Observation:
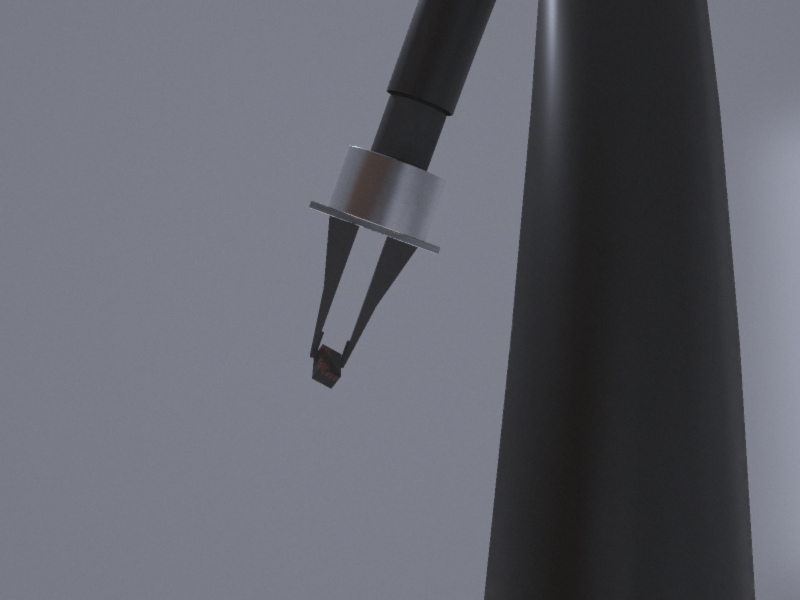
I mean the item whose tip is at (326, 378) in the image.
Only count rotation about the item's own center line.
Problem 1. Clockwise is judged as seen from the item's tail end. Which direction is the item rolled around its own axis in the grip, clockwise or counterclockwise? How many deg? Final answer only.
Counterclockwise, 14.4°
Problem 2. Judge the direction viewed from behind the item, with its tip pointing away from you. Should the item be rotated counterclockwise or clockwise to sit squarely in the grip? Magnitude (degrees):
Clockwise, 14.4°
